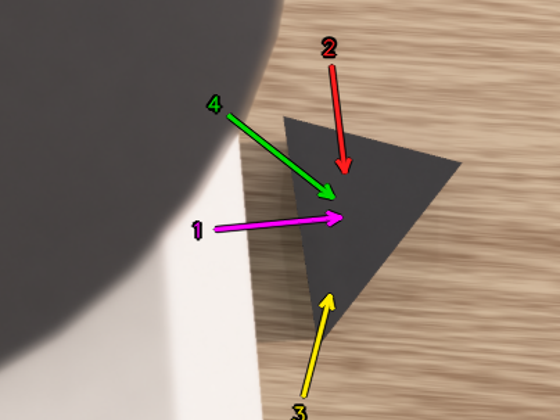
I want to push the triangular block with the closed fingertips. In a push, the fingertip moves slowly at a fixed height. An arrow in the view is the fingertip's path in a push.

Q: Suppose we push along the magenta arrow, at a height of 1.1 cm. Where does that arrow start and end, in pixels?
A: From (216, 229) to (339, 217)

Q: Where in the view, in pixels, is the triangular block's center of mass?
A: (351, 213)

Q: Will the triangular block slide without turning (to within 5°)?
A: Yes.
